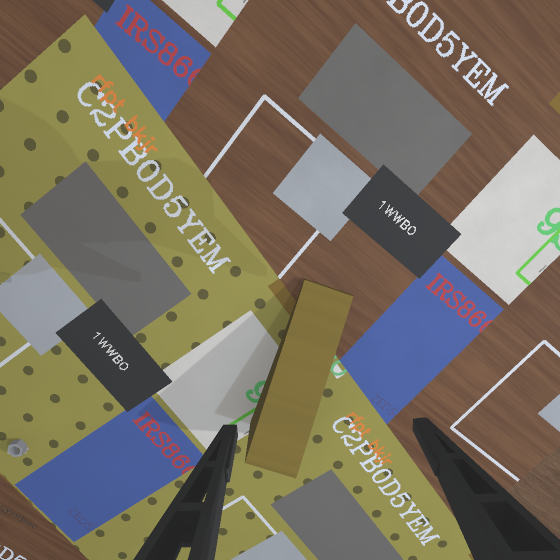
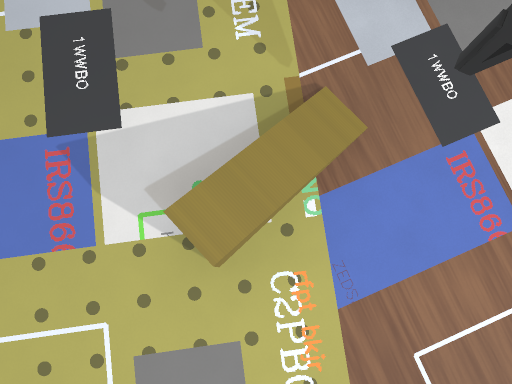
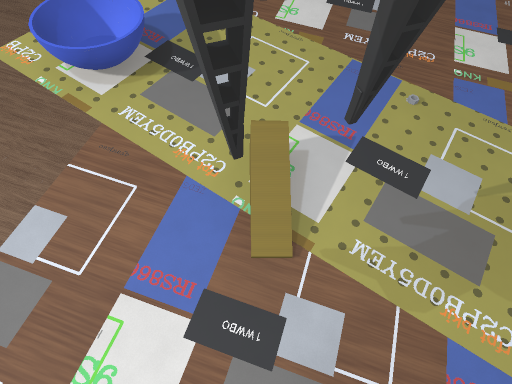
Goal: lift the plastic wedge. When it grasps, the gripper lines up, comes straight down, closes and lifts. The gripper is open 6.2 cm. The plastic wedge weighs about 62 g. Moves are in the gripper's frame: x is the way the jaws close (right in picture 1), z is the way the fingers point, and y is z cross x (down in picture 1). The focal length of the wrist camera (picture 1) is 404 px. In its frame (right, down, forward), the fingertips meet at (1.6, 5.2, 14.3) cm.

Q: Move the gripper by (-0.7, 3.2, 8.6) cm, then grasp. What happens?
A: It slips out of the fingers as they lift.

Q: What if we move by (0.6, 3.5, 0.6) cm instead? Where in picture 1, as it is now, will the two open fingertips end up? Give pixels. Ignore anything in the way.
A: (262, 496) and (421, 492)

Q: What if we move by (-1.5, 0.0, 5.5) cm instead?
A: (220, 361) and (347, 357)

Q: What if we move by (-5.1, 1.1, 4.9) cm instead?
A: (146, 391) and (274, 386)

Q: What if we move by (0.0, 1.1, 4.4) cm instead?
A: (250, 393) and (382, 388)
